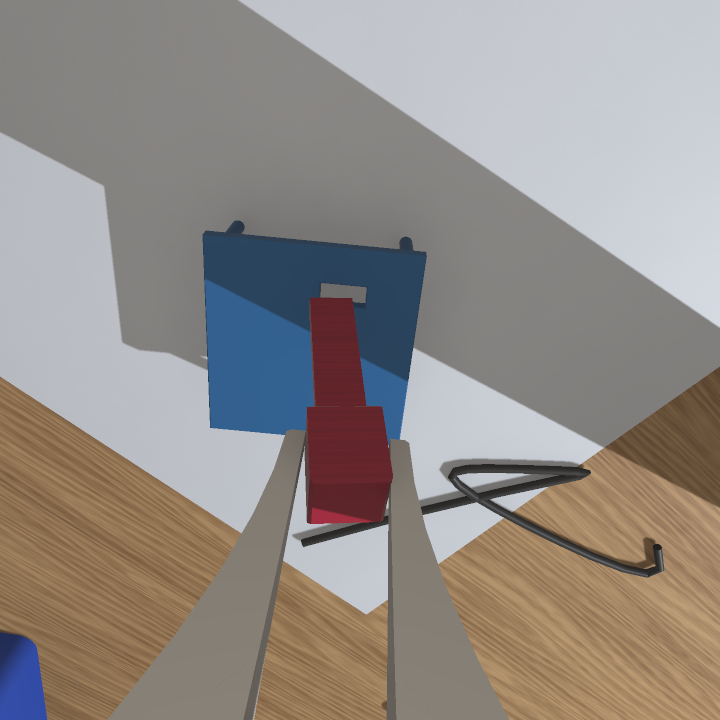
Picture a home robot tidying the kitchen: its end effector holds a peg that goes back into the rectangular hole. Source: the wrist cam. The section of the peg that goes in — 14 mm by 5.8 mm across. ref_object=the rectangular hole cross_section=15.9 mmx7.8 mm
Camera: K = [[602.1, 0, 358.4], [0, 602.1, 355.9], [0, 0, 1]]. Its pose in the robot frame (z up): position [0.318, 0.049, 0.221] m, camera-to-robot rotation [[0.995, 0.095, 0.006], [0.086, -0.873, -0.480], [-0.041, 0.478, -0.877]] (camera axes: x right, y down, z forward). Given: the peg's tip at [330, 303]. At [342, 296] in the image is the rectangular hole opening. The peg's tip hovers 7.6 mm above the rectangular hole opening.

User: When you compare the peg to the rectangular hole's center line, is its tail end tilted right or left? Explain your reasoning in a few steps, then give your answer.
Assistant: Tip at [330, 303]
50 mm back along its center line: [341, 419]
If it were straight, that would be at [314, 380]
The difference has a component of 33.5 px right
At about 3.76 px/mm, that's 33.5 / 3.76 = 8.9 mm
Its tail end leans asin(8.9 / 50) = 10° that way, so its tip points left
Answer: right

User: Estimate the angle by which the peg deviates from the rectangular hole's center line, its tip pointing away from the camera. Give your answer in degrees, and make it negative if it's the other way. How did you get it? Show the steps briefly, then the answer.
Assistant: Tip at [330, 303]
50 mm back along its center line: [341, 419]
If it were straight, that would be at [314, 380]
The difference has a component of 38.5 px away from the camera
At about 3.15 px/mm, that's 38.5 / 3.15 = 12.2 mm
Its tail end leans asin(12.2 / 50) = 14° that way, so its tip points towards the camera
Answer: -14

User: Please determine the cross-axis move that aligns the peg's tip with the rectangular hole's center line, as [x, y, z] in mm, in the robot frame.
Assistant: [3.6, -0.2, 0.0]

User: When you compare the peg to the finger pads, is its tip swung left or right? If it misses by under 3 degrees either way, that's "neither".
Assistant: left

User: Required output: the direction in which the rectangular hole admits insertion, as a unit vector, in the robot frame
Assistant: [0.00, 0.00, -1.00]

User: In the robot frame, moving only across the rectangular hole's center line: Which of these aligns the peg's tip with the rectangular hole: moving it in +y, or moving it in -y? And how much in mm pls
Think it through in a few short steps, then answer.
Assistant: Move right ≈ 3.6 mm, along [1.00, -0.10, 0.00]
Move away from the camera ≈ -0.2 mm, along [-0.10, -1.00, 0.00]
y: 3.6 × -0.1 + -0.2 × -1.0 = -0.2 mm
Answer: 0.2 mm -y

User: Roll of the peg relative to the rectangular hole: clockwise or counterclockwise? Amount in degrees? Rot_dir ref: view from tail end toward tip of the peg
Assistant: 0 degrees

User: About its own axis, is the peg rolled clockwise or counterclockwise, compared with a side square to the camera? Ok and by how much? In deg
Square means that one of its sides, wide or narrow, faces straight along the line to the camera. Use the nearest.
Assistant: 7 degrees clockwise

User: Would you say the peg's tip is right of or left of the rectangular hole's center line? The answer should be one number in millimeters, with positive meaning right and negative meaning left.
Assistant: -3.6
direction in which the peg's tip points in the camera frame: [-0.09, -0.70, 0.71]
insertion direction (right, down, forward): [0.04, -0.48, 0.88]
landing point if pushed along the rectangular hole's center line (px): [332, 294]
